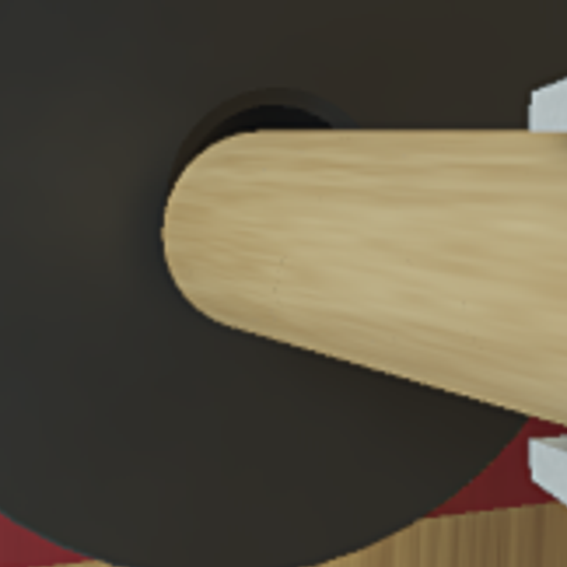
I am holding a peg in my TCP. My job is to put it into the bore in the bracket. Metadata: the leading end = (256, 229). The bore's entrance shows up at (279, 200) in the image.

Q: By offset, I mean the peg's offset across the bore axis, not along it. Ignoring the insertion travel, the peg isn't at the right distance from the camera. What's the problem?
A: It's too close to the camera.

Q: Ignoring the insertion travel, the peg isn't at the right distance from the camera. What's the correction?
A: Move it farther from the camera.

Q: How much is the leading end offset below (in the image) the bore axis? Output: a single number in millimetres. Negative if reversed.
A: 3.7
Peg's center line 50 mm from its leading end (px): (439, 255)
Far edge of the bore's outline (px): (368, 210)
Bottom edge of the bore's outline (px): (266, 295)
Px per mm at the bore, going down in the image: 8.5
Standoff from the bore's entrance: 6.1 mm
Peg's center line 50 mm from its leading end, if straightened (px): (438, 255)
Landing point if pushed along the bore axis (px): (239, 227)
